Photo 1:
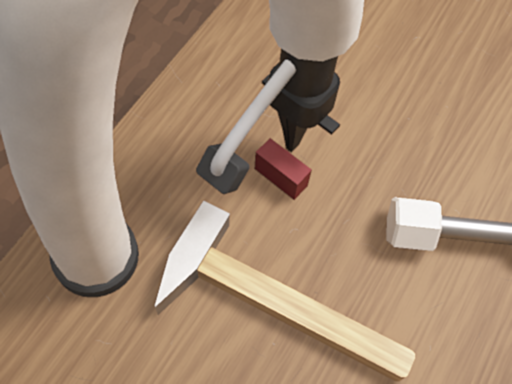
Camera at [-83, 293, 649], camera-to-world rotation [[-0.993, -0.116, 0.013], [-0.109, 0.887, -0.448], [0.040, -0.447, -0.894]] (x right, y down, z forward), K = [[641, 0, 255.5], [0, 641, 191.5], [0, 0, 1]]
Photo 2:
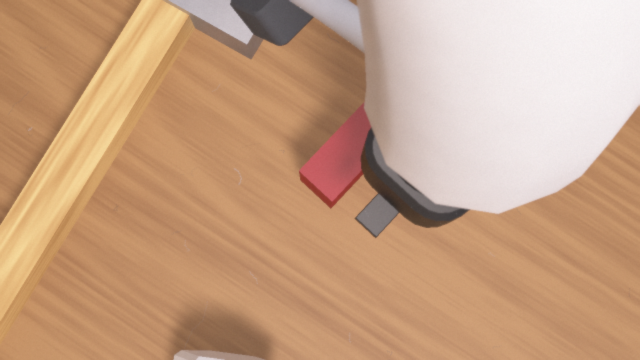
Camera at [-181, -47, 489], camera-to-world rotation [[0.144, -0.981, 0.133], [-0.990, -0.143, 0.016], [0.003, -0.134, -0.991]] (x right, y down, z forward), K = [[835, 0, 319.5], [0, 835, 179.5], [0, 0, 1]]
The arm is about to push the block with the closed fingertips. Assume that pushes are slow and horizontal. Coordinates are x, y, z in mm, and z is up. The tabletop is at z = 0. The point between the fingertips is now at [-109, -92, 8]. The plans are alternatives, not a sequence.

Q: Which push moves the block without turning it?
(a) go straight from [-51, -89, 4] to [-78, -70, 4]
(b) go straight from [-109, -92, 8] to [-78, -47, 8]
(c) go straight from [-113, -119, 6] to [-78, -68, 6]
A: (a)

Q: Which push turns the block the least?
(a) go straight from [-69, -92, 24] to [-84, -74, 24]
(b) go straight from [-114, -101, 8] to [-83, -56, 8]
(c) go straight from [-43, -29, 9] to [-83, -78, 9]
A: (a)

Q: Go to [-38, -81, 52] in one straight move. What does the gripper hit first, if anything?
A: The block

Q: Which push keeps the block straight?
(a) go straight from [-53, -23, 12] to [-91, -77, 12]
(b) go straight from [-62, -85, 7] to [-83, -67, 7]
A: (b)
